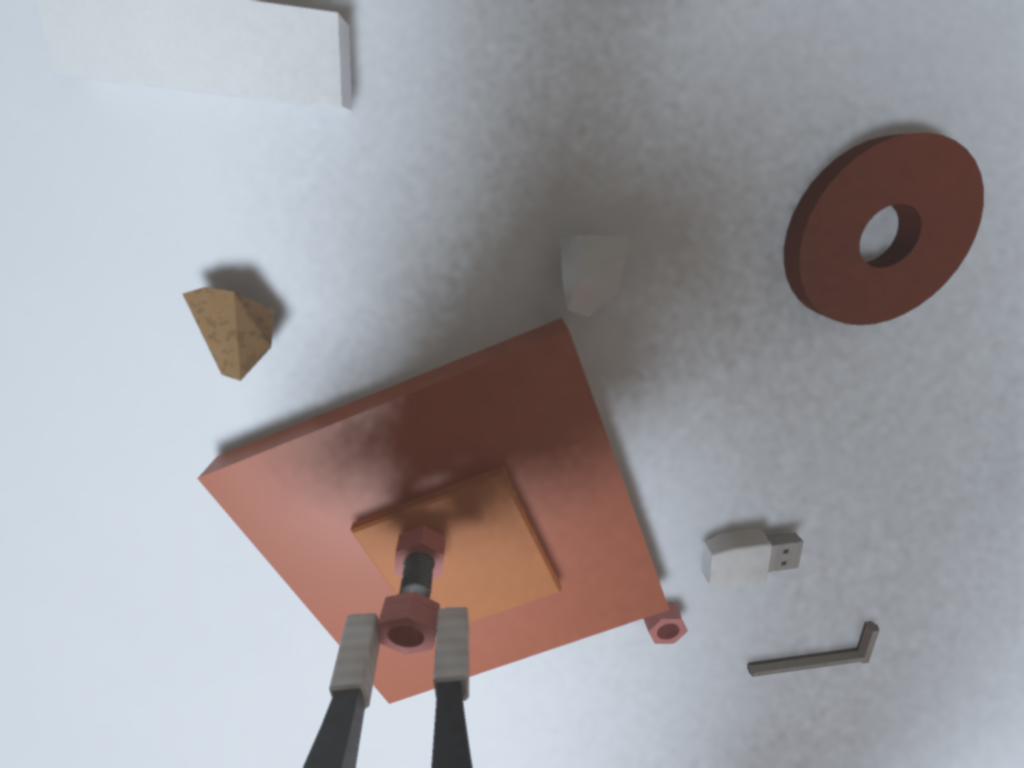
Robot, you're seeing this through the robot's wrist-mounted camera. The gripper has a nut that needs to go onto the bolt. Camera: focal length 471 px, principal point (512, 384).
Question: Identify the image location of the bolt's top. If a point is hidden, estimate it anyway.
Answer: (414, 596)
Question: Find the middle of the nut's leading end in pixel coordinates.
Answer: (412, 609)
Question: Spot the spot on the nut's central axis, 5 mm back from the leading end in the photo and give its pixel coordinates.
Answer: (407, 629)
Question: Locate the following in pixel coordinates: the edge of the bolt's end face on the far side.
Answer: (413, 607)
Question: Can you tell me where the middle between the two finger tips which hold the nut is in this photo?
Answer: (409, 621)
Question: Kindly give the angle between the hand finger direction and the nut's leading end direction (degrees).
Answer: 7°
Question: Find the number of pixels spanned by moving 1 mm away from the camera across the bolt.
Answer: 3.0
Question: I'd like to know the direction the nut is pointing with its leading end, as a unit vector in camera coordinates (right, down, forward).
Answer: [0.04, -0.51, 0.86]
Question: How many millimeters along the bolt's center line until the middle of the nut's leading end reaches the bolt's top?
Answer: 4.4 mm
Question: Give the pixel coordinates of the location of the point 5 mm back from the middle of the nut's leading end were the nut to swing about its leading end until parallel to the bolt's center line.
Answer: (410, 627)
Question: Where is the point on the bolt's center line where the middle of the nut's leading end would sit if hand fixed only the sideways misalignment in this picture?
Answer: (412, 611)
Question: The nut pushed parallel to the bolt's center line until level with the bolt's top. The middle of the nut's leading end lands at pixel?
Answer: (414, 593)
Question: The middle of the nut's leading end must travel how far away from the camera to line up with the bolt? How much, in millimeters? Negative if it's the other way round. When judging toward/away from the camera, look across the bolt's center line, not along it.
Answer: 0.9
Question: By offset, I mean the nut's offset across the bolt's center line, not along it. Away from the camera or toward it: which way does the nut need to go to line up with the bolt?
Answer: away
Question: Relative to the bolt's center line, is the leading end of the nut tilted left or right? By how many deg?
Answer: right, 5°
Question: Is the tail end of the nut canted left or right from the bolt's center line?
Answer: left
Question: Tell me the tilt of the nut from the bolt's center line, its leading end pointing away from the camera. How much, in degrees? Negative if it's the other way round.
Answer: -7
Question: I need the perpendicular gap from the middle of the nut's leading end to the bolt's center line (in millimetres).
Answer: 0.9 mm
